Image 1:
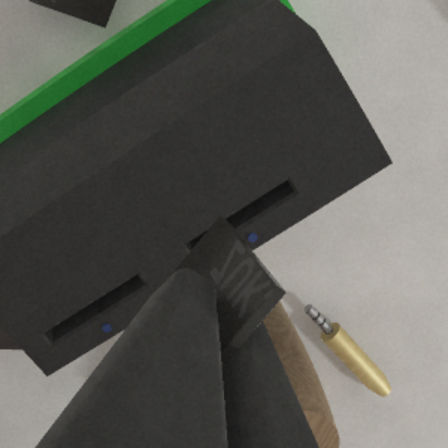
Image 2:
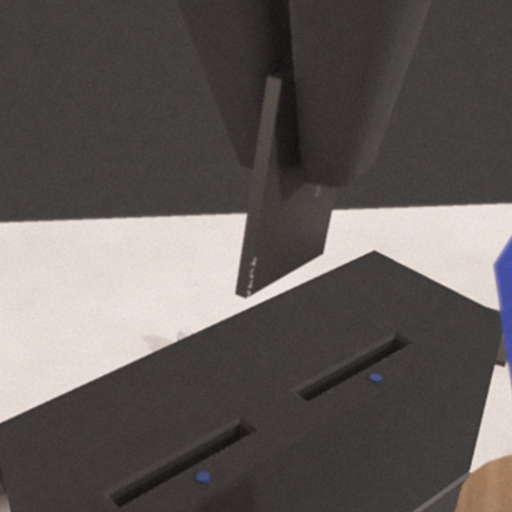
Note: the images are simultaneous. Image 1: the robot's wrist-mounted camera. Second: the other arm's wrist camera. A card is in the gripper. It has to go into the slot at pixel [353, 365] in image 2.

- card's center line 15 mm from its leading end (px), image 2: (298, 183)
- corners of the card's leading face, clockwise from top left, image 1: (219, 215), (228, 221), (145, 321), (137, 315)
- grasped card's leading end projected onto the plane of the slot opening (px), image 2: (277, 372)
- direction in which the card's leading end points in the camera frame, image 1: [-0.25, -0.33, 0.91]
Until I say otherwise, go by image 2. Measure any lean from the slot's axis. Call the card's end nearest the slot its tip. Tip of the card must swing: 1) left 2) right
2
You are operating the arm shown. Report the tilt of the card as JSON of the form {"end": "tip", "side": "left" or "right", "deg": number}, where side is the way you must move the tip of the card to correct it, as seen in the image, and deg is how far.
{"end": "tip", "side": "right", "deg": 6}
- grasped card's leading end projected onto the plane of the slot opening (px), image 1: (174, 224)
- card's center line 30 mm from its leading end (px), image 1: (225, 345)
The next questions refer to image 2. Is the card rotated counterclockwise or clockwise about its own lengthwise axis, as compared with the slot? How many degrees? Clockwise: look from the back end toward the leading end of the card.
counterclockwise, 16°
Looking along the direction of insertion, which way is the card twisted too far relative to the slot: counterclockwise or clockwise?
counterclockwise
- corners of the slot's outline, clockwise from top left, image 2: (295, 389), (395, 335), (408, 342), (307, 398)
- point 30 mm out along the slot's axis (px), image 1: (265, 290)
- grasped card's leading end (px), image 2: (281, 273)
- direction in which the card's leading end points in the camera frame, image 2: [-0.12, 0.86, 0.49]
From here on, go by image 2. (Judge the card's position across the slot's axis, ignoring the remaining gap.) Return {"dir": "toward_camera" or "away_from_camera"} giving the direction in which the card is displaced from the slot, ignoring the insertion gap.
{"dir": "toward_camera"}
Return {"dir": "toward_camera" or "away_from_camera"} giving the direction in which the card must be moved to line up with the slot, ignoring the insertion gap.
{"dir": "away_from_camera"}
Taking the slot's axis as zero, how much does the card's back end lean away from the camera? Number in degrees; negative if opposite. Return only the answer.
7
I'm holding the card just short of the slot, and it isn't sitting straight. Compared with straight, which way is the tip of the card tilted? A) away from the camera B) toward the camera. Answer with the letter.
B
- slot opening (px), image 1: (240, 219)
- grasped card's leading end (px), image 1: (182, 269)
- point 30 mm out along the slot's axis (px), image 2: (371, 208)
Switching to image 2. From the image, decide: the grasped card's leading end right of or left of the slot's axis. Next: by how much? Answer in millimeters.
left, 13.0 mm
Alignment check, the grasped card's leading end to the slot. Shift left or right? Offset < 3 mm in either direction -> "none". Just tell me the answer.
right
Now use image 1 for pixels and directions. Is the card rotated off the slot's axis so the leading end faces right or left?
left
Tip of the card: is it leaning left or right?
Left.
